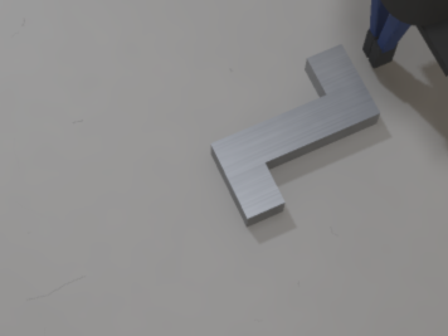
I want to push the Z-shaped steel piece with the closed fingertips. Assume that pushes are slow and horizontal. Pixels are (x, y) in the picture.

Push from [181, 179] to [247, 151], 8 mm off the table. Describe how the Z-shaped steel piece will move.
It slides along with almost no turn.
